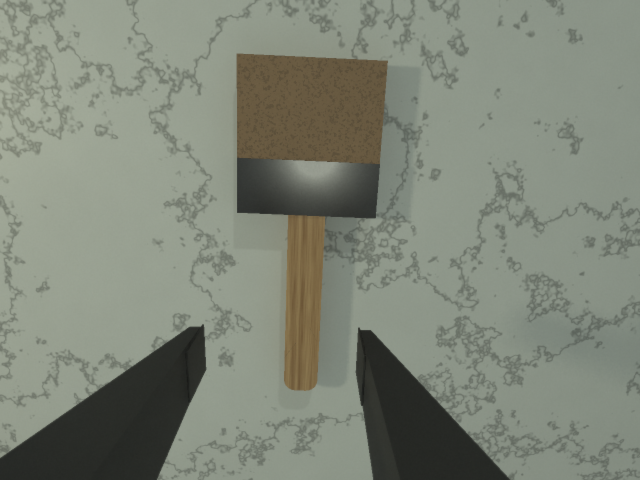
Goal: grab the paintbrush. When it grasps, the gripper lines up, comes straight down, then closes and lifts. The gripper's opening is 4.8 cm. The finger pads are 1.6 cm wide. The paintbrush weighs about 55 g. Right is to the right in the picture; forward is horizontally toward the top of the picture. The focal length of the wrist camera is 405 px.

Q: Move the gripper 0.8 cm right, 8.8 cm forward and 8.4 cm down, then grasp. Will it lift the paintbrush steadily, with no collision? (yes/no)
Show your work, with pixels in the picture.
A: Open fingertips: (257, 83) and (360, 86)
Their height above the table: 0.5 cm
Way in: a finger hits the paintbrush at (364, 65).
Answer: no
